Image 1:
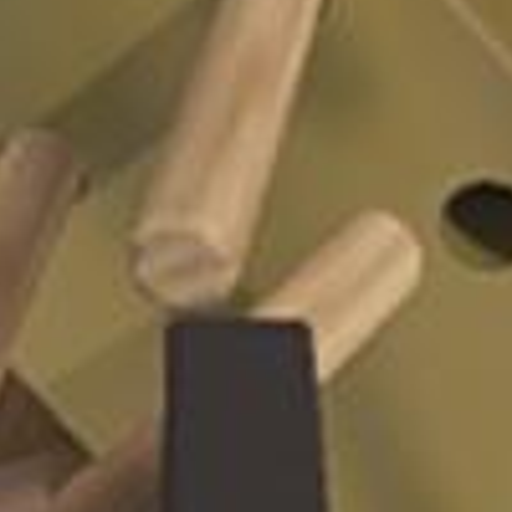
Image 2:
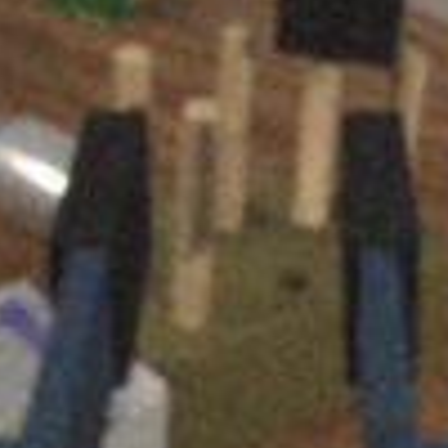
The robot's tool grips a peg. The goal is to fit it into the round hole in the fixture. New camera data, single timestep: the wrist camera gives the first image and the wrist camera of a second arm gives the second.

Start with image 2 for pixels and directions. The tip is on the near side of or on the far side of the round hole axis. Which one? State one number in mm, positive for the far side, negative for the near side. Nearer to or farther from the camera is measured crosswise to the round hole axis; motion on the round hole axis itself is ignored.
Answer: +6.7

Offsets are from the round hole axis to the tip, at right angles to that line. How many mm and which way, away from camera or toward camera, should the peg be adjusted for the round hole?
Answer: 6.7 mm toward the camera.

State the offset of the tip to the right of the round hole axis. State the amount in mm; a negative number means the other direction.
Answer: +1.7

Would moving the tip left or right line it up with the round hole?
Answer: left

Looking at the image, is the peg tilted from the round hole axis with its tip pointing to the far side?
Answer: no

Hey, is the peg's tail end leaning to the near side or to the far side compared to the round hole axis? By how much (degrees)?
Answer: 18° to the far side

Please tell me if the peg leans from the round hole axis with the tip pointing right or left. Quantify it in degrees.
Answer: 1° left

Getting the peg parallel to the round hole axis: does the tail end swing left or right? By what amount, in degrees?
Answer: 1° left

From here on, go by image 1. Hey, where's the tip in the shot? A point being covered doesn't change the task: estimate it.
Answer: (381, 250)

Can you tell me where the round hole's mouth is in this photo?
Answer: (488, 226)

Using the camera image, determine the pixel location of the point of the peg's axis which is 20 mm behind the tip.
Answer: (252, 379)

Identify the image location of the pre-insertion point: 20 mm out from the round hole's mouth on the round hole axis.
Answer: (467, 363)

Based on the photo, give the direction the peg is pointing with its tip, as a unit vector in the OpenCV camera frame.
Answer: [0.46, -0.34, 0.82]

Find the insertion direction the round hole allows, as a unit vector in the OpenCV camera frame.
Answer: [0.16, -0.38, 0.91]

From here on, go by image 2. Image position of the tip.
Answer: (307, 224)

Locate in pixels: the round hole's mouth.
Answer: (293, 279)

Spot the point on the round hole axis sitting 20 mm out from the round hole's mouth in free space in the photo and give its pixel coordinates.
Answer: (302, 186)

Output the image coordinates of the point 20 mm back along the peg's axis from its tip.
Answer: (319, 119)

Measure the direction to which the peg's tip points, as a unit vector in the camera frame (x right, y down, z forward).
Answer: [-0.11, 0.99, 0.07]

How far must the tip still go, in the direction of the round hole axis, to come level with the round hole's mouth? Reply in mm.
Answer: 7.8 mm

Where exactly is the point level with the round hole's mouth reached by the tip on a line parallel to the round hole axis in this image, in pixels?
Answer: (304, 259)

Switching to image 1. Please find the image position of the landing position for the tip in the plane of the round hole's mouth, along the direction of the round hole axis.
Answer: (392, 200)

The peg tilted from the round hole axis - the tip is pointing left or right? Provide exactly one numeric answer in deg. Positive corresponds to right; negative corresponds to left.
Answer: +18

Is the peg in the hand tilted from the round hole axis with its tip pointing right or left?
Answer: right
